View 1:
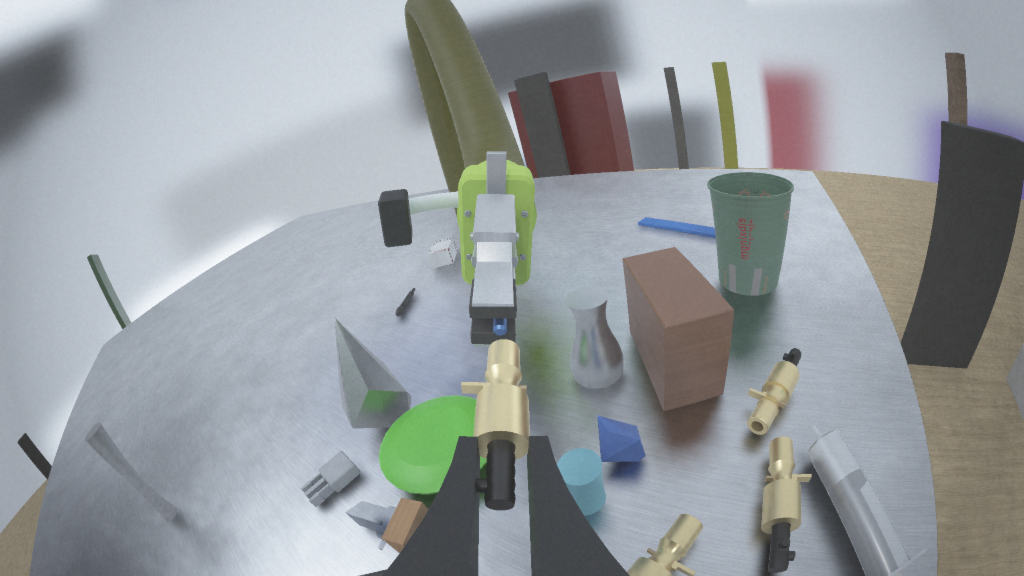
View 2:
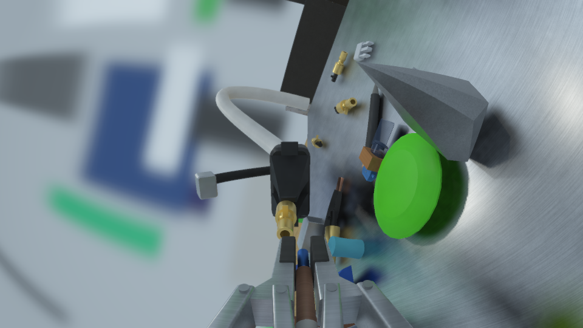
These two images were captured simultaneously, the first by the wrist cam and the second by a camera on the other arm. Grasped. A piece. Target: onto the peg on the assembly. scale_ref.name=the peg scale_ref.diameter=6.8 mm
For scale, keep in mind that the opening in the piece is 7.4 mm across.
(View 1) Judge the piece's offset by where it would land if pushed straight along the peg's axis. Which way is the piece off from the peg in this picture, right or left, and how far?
Right, 1.8 mm
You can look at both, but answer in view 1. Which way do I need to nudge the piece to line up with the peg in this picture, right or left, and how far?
Left, 1.8 mm
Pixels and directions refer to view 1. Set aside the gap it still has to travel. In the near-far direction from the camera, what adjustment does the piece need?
Move it farther from the camera.
